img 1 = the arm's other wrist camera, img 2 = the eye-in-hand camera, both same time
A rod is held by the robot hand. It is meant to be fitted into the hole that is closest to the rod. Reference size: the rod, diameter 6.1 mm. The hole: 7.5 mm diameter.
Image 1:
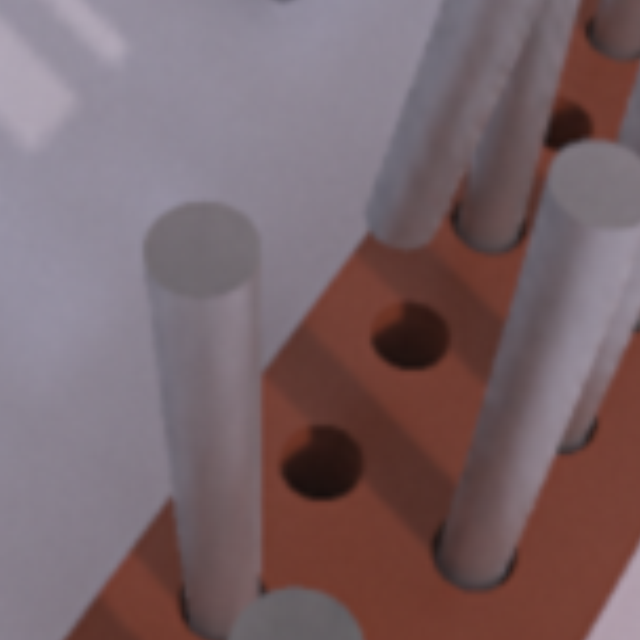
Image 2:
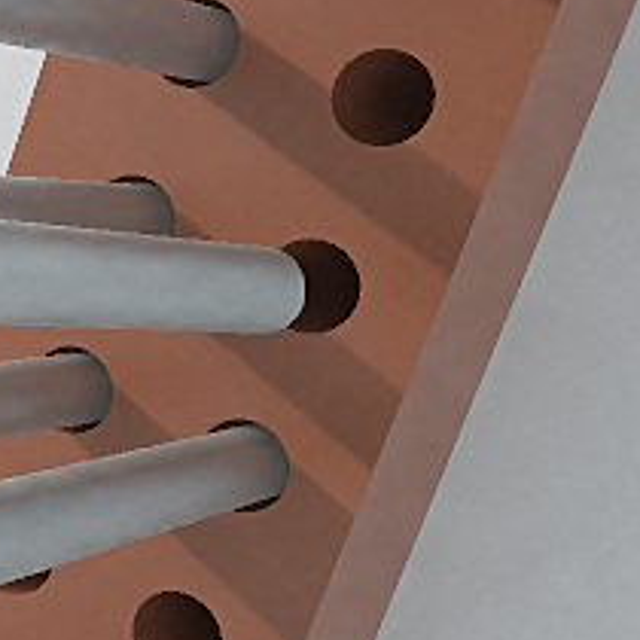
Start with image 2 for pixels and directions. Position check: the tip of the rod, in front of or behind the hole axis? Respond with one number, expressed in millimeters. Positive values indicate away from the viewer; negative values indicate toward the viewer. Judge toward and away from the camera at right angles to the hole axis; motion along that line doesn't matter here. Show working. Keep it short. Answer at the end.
Image 2: tip at (262, 290), hole at (310, 286)
Image 1: tip at (401, 217), hole at (410, 335)
Let g be the gap along the axis, d the offset away from image 2's camera, and s the offset downward in image 2
s ≈ 0.1 mm
In image 2 it looks 3.1 mm out along the axis: 0.3 g + 0.95 d = 3.1
In image 1 it looks 9.3 mm out along the axis: 0.53 g + 0.05 d + 0.85 s = 9.3
Solving: g = 17.6 mm, d = -2.3 mm
So: -2.3
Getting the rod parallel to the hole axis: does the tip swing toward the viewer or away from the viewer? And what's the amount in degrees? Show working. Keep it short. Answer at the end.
Tip at (262, 290)
20 mm back along its center line: (106, 279)
If it were straight, that would be at (149, 296)
The difference has a component of 42.6 px away from the viewer
At about 15.74 px/mm, that's 42.6 / 15.74 = 2.7 mm
Its tail end leans asin(2.7 / 20) = 8° that way, so its tip points toward the viewer
So: Away, 8°
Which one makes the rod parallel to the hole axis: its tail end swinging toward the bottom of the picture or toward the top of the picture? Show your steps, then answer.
Tip at (262, 290)
20 mm back along its center line: (106, 279)
If it were straight, that would be at (149, 296)
The difference has a component of 19.9 px toward the top of the picture
At about 16.3 px/mm, that's 19.9 / 16.3 = 1.2 mm
Its tail end leans asin(1.2 / 20) = 3° that way, so its tip points toward the bottom of the picture
So: Down
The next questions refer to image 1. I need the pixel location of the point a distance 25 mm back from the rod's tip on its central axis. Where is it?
(481, 25)
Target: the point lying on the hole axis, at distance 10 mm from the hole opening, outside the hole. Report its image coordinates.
(421, 275)
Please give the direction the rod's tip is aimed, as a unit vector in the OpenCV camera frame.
[-0.12, 0.35, 0.93]
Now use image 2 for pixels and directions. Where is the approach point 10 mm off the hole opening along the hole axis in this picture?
(266, 288)
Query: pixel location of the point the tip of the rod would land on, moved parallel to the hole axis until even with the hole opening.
(342, 285)
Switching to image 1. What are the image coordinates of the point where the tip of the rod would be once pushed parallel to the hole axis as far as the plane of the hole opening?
(384, 331)
